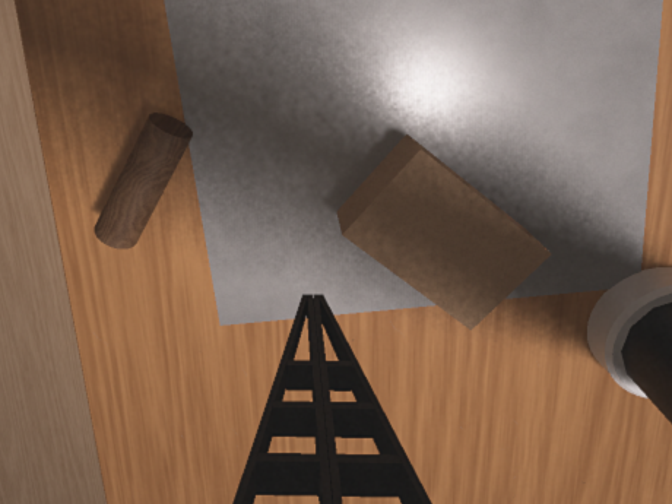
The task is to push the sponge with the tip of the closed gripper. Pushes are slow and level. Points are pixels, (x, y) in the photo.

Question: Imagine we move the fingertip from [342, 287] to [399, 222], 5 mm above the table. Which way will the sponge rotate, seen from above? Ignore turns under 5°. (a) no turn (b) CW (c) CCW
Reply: b
